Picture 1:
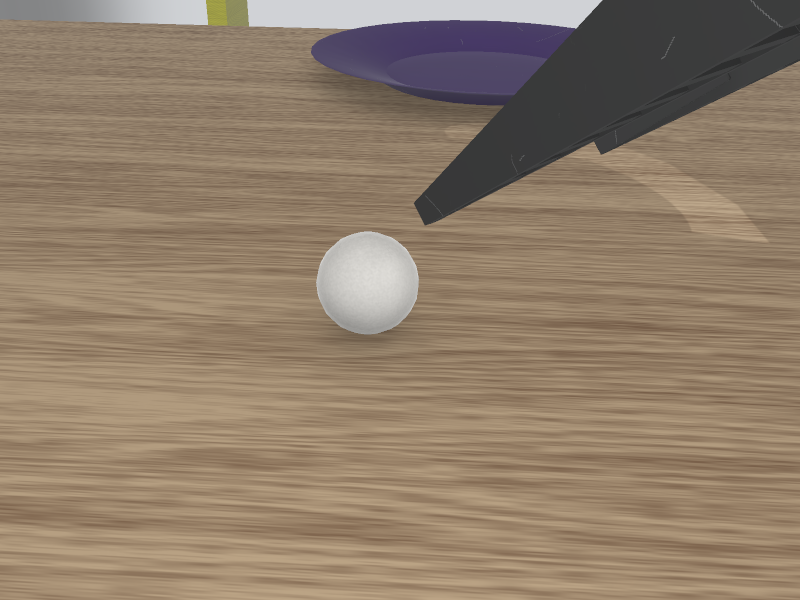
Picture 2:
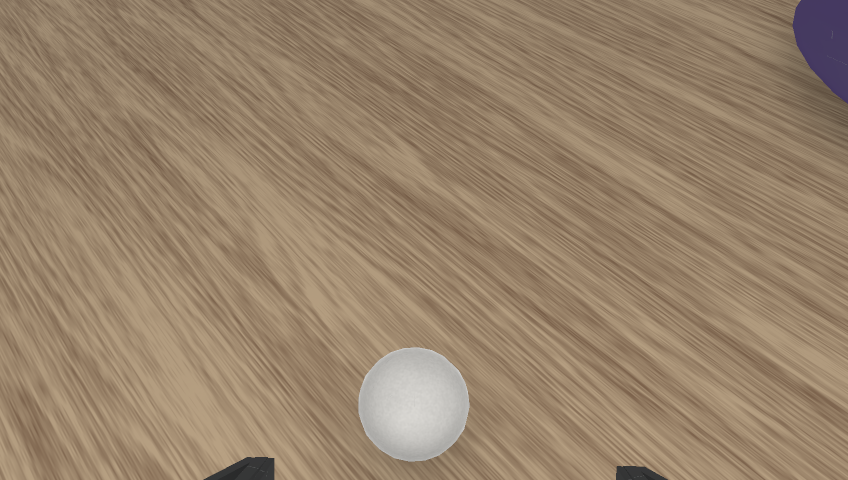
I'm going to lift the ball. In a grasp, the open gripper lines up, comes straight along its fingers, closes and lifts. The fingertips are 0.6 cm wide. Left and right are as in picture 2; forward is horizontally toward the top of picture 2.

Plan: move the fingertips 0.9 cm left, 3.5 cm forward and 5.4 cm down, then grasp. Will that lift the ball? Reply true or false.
false

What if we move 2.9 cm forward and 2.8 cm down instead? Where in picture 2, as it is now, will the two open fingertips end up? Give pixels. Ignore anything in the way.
[309, 422] and [573, 428]

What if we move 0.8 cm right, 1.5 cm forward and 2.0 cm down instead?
[332, 457] and [622, 464]
